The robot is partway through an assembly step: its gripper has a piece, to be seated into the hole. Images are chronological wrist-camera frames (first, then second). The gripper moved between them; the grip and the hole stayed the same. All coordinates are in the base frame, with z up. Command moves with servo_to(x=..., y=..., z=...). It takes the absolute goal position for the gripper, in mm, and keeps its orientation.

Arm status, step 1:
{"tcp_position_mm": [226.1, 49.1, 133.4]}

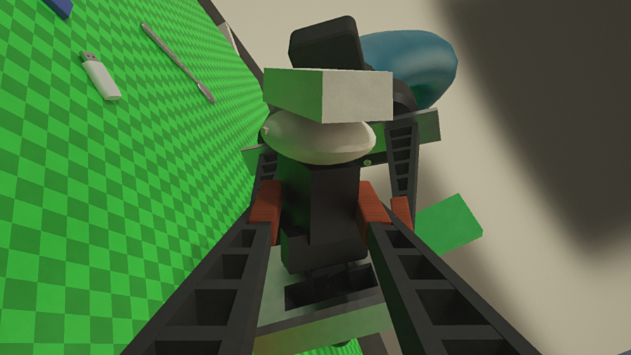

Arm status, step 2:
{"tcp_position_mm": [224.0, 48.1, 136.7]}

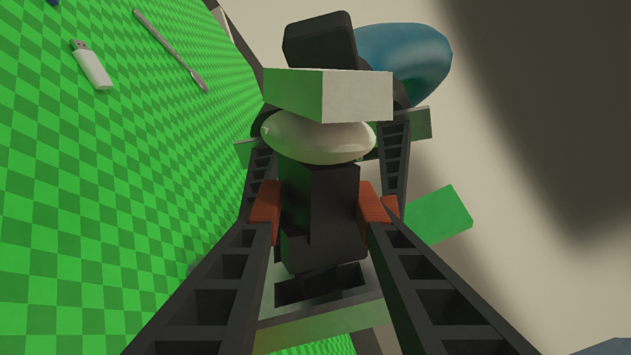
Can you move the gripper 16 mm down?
servo_to(x=224.0, y=48.1, z=120.7)
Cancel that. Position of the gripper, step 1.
[226.1, 49.1, 133.4]
